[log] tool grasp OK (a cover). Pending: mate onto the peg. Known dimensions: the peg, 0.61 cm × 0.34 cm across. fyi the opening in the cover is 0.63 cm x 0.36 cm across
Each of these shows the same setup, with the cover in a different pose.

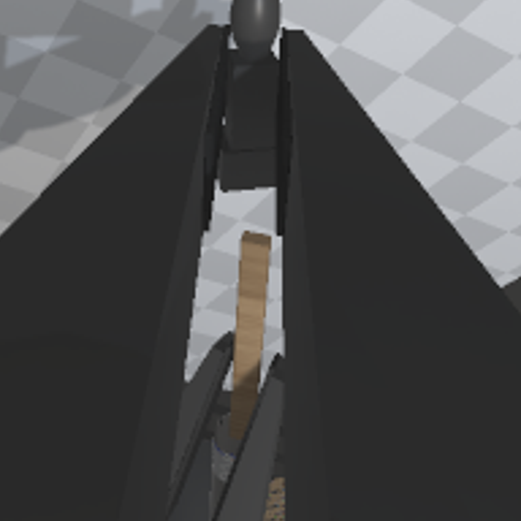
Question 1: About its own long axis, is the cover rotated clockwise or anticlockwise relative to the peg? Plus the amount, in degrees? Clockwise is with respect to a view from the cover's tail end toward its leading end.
Anticlockwise, 24.0°
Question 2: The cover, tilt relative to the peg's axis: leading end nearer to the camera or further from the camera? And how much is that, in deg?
Further, 0.6°
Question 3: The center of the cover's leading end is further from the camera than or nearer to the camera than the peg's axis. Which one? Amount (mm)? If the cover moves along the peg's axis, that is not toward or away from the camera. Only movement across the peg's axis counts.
Nearer, 1.5 mm
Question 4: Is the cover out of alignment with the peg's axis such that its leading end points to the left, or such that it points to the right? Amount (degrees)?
Right, 0.7°
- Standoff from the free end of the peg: 16.1 mm

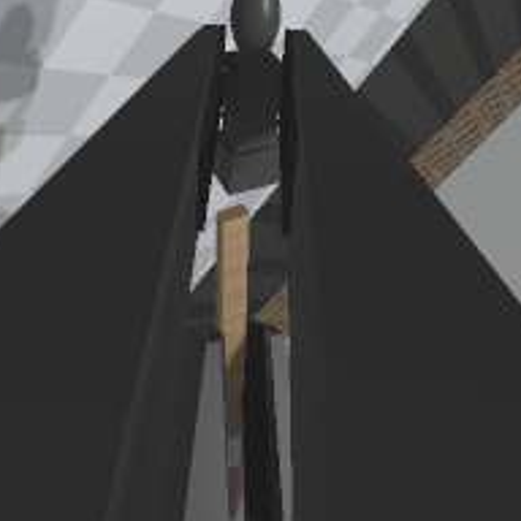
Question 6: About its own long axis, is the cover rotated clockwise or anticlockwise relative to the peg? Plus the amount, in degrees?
Clockwise, 1.0°
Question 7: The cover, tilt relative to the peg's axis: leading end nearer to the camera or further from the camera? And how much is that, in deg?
Nearer, 0.7°
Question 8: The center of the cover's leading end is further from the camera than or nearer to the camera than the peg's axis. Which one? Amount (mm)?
Further, 1.2 mm
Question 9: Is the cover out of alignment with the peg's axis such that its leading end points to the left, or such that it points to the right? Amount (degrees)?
Left, 1.2°
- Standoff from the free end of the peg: 7.9 mm

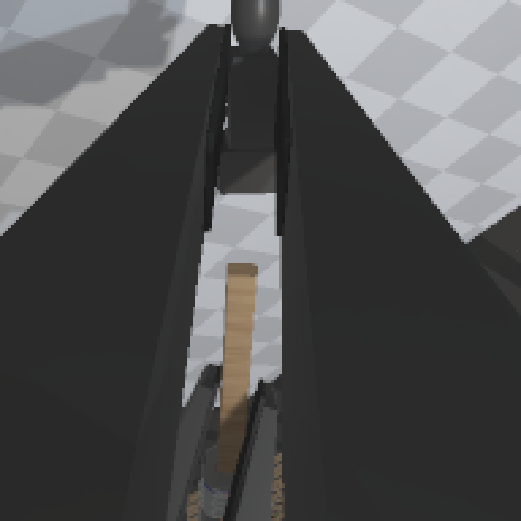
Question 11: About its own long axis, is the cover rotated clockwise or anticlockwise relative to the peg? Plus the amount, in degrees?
Anticlockwise, 8.7°
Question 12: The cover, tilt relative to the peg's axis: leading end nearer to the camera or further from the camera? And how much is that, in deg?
Nearer, 7.5°
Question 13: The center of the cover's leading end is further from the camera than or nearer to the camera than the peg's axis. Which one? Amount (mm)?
Further, 1.2 mm
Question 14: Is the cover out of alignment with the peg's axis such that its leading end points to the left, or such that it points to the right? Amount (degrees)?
Right, 1.1°
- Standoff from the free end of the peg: 19.9 mm

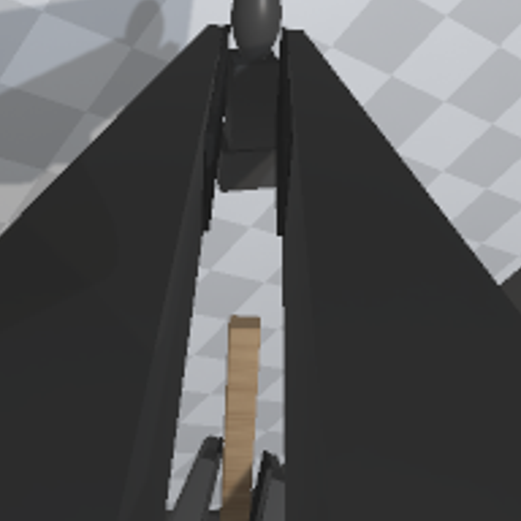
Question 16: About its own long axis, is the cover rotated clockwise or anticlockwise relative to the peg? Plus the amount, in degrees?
Anticlockwise, 12.0°
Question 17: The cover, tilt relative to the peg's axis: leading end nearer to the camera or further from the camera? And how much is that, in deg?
Further, 6.9°
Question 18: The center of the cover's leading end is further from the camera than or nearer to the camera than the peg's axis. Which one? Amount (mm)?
Further, 10.2 mm
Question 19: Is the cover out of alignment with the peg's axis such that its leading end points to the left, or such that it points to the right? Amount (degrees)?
Left, 0.7°
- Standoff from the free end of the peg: 24.6 mm

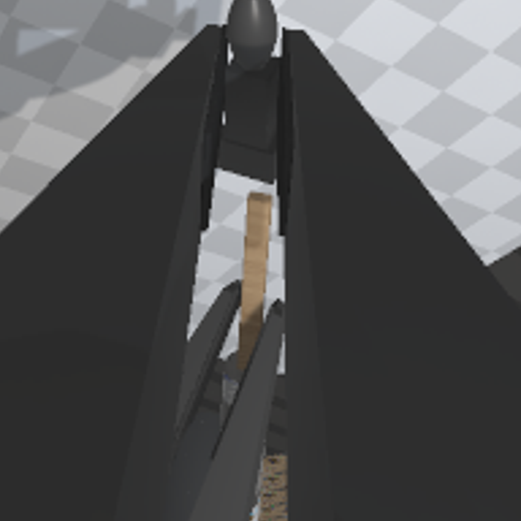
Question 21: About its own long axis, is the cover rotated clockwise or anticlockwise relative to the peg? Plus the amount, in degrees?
Clockwise, 7.7°
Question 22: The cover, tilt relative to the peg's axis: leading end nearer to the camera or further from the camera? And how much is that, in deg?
Further, 14.5°
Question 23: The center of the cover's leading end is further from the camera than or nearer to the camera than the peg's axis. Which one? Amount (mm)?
Nearer, 23.1 mm
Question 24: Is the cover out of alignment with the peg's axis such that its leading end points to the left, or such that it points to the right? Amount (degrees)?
Right, 2.7°
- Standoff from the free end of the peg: 26.1 mm

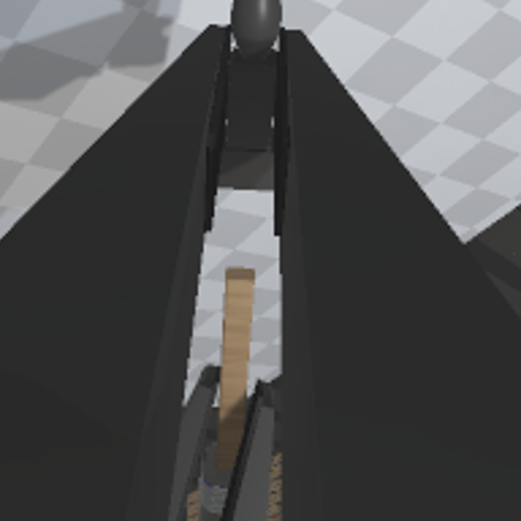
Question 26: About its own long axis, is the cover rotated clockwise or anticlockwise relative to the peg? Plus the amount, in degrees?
0.0°
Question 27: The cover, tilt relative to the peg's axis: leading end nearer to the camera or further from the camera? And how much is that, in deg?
0.0°
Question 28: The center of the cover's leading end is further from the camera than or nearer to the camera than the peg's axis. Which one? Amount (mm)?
0.0 mm
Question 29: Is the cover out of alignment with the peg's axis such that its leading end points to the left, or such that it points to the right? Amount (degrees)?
0.0°
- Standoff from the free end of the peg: 24.0 mm

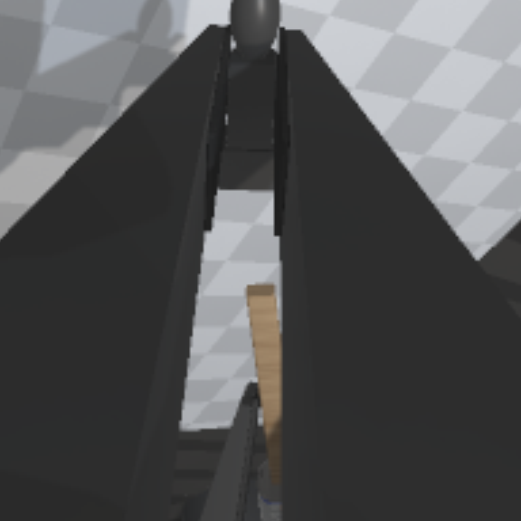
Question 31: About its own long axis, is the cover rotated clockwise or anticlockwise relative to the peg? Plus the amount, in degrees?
0.0°
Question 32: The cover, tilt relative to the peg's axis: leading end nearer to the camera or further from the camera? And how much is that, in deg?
Further, 0.9°
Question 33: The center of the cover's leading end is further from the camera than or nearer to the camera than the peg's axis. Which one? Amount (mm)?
Nearer, 1.3 mm
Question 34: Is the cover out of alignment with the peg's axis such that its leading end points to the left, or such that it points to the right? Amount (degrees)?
Left, 8.1°
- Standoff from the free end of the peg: 28.8 mm

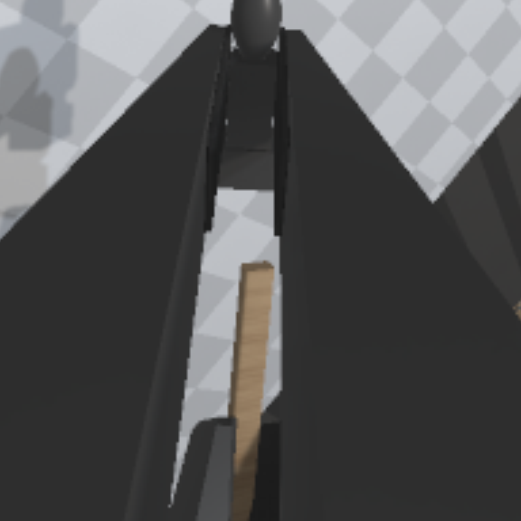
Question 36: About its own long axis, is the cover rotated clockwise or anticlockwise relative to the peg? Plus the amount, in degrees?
Clockwise, 22.3°
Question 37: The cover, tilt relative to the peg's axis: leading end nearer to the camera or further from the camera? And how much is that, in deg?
Further, 17.6°
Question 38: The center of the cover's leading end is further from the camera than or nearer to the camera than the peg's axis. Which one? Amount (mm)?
Further, 3.6 mm
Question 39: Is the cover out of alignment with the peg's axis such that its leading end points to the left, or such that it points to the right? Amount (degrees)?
Right, 1.0°
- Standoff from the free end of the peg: 15.9 mm
